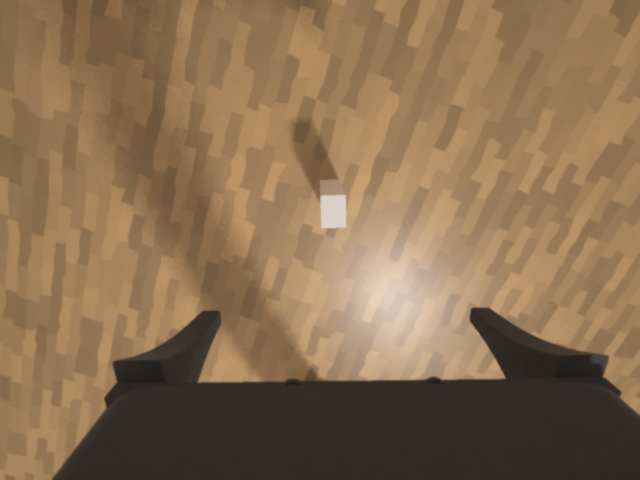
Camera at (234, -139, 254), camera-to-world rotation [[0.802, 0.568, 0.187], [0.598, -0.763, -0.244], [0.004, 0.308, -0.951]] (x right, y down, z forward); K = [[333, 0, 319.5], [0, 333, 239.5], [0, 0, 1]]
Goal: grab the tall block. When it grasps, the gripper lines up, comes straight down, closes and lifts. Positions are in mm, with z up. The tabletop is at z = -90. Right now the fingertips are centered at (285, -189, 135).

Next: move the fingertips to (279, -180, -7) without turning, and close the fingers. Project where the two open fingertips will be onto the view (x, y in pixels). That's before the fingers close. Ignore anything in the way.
(270, 211) and (396, 210)

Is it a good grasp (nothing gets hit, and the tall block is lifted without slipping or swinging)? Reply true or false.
true
